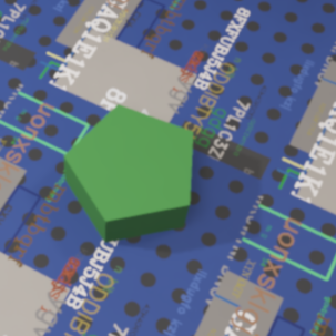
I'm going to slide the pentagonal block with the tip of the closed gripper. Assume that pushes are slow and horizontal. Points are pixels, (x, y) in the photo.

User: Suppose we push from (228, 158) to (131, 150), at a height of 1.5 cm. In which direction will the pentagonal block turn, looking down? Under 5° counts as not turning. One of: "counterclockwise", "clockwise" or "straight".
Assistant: counterclockwise
